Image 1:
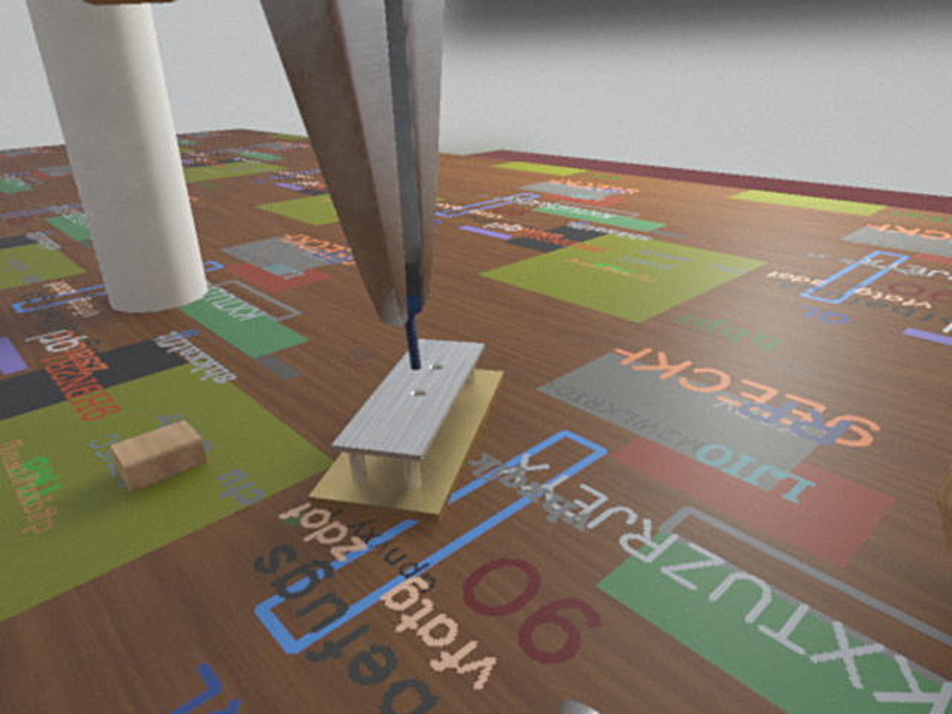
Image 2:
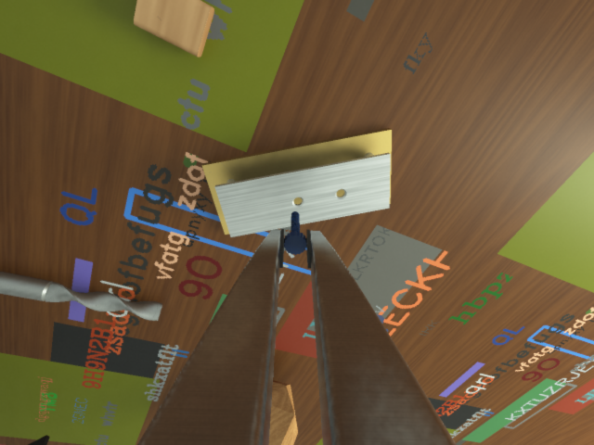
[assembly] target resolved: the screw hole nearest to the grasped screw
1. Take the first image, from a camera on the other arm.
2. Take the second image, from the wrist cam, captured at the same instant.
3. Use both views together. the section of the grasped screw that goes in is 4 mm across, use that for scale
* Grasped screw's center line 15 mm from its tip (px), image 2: (295, 230)
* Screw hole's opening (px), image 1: (419, 392)
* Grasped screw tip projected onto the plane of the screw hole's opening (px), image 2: (292, 204)
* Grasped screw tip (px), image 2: (295, 214)
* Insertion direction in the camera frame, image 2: [-0.08, -0.50, 0.86]
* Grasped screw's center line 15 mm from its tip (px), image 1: (411, 331)
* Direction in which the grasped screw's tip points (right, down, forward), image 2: [0.03, -0.51, 0.86]
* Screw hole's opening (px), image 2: (298, 202)
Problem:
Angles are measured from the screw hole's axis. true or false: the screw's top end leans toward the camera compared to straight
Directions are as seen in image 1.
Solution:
true
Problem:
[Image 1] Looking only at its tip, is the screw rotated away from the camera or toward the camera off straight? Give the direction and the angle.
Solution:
Away from the camera, 5.2°
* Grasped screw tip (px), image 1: (416, 368)
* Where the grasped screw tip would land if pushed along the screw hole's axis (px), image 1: (418, 396)
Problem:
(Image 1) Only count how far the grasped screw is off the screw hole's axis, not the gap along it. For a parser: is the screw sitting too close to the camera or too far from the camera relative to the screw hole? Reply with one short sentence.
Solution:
It is too close to the camera.
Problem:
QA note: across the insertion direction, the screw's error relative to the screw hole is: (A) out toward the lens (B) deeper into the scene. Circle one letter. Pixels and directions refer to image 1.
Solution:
A
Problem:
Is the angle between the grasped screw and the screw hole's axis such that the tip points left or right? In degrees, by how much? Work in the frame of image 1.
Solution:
2.9° right
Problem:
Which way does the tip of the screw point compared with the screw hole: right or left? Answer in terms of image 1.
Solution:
Right
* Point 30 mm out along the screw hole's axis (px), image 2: (306, 232)
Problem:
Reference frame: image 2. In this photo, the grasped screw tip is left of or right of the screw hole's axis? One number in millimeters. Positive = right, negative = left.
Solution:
-3
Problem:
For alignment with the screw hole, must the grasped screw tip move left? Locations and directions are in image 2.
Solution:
No
